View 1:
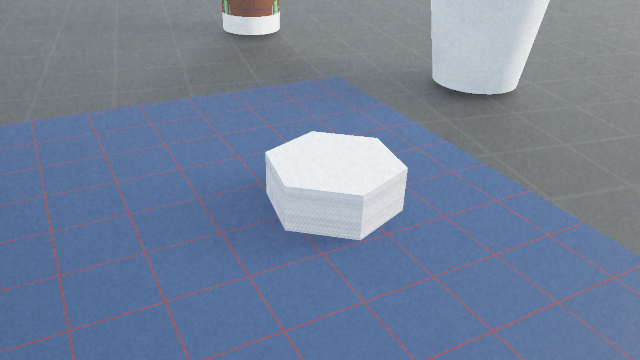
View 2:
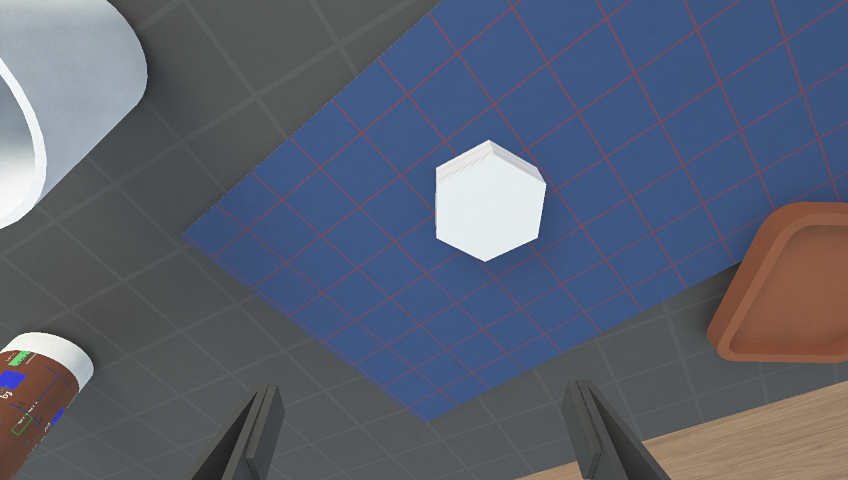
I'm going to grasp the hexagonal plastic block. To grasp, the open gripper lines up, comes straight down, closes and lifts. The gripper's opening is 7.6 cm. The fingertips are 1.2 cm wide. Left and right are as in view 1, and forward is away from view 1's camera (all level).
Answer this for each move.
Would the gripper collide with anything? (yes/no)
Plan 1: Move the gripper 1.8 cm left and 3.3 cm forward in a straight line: no
